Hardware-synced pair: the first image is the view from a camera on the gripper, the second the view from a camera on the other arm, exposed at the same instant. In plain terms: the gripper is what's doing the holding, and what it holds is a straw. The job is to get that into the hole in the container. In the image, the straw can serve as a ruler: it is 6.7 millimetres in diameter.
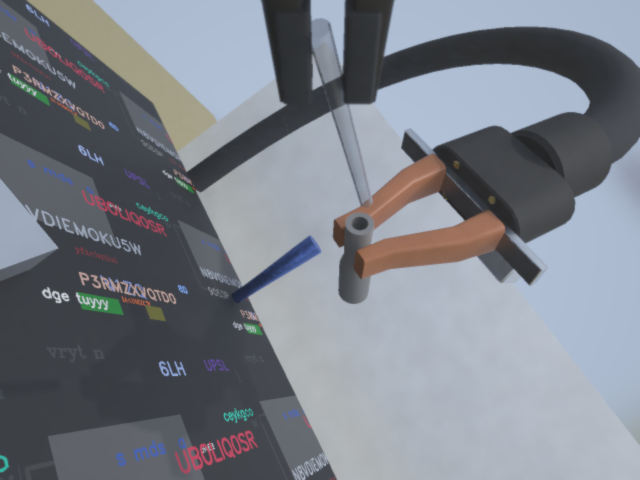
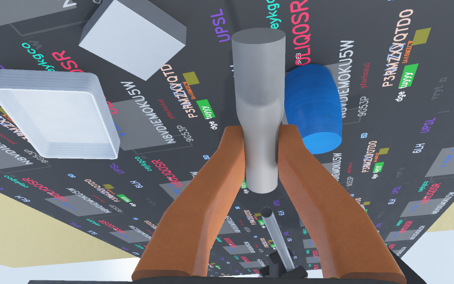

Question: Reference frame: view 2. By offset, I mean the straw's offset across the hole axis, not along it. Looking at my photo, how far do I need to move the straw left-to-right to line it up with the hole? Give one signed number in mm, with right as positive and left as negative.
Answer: -2.0 mm
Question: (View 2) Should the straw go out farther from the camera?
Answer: Yes
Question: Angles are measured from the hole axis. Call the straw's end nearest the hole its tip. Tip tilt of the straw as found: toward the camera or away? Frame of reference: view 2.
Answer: As found, the tip is tilted 19° toward the camera.
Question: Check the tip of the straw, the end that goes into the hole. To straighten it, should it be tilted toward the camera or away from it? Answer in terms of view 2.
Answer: Away from it
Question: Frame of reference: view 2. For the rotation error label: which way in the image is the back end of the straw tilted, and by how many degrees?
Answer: Right, 10°
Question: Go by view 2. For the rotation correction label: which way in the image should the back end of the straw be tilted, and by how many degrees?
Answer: Left, 10°
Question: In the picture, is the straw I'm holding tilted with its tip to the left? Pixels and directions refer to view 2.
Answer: Yes
